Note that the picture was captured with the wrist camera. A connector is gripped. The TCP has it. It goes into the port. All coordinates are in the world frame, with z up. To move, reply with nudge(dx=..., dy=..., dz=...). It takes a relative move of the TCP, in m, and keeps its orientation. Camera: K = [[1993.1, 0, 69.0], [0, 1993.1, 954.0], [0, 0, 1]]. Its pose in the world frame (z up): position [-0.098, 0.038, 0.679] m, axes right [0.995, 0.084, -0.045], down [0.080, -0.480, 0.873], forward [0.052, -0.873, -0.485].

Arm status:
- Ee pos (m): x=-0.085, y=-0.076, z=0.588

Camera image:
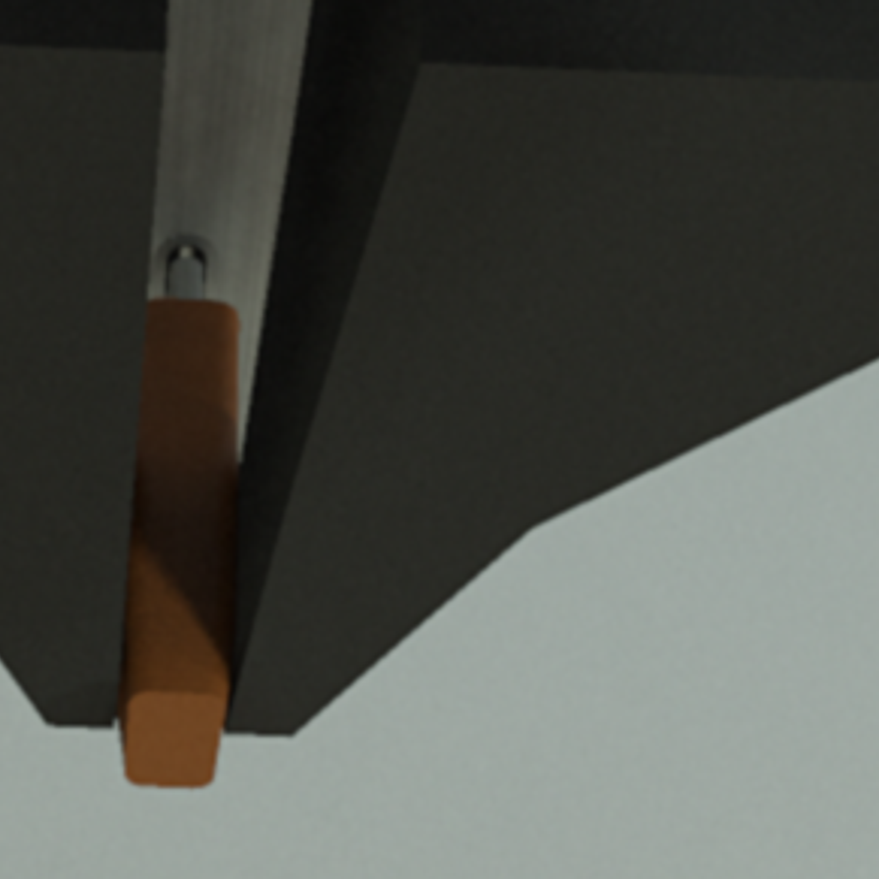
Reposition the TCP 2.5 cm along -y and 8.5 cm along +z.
nudge(dx=0.000, dy=-0.025, dz=0.085)
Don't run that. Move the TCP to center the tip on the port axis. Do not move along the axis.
nudge(dx=0.000, dy=0.000, dz=0.000)
